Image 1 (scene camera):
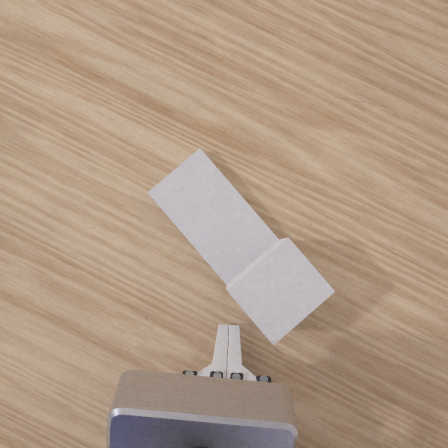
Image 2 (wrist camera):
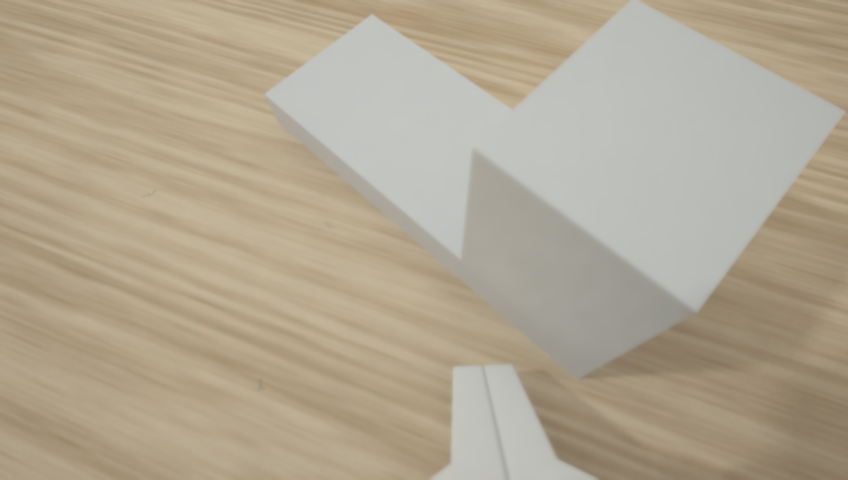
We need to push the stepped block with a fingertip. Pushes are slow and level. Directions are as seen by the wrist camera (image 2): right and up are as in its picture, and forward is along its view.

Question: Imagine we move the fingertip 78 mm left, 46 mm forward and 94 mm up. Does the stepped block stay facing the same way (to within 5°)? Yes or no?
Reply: Yes

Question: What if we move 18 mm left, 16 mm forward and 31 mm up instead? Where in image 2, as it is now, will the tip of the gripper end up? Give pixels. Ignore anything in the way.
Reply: (403, 255)
